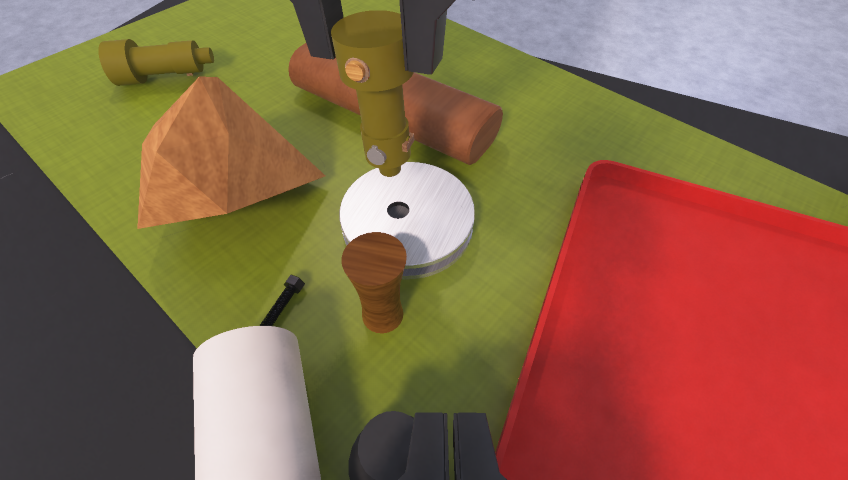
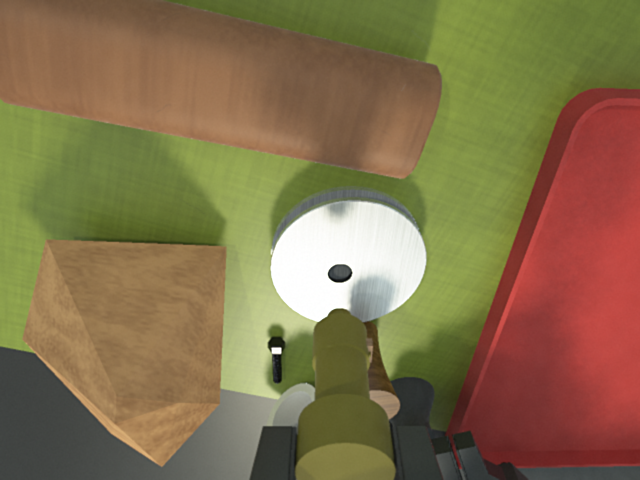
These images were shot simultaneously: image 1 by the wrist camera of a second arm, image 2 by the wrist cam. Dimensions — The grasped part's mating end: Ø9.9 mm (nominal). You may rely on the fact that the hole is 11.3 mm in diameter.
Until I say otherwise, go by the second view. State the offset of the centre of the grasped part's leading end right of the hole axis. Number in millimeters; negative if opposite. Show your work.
Leading end at [339, 316], hole at [339, 273]
Gap along the axis ≈ 26.5 mm
Pushed straight in, it lands at [333, 273]
Its miss has a component of 6.1 px left
Scale that way ≈ 2.31 px/mm
Offset = 6.1 / 2.31 = 2.6 mm
So: -2.6
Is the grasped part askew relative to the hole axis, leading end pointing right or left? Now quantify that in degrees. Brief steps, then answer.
Leading end at [339, 316]
50 mm back along its center line: [343, 430]
If it were straight, that would be at [353, 433]
The difference has a component of 9.7 px left
At about 3.34 px/mm, that's 9.7 / 3.34 = 2.9 mm
Its rear end leans asin(2.9 / 50) = 3° that way, so its leading end points right
So: right, 3 deg
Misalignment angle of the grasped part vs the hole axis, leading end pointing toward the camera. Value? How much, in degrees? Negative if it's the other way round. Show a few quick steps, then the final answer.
Leading end at [339, 316]
50 mm back along its center line: [343, 430]
If it were straight, that would be at [353, 433]
The difference has a component of 4.0 px toward the camera
At about 1.95 px/mm, that's 4.0 / 1.95 = 2.1 mm
Its rear end leans asin(2.1 / 50) = 2° that way, so its leading end points away from the camera
So: -2
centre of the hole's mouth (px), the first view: [398, 210]
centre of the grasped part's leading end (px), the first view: [390, 169]
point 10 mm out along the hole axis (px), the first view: [397, 196]
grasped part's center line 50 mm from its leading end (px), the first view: [376, 65]
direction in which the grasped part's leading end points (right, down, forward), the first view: [0.04, 0.64, 0.77]
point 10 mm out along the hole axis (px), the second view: [342, 288]
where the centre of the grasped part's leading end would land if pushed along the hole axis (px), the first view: [393, 208]
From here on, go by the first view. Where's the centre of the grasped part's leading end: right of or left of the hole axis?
left
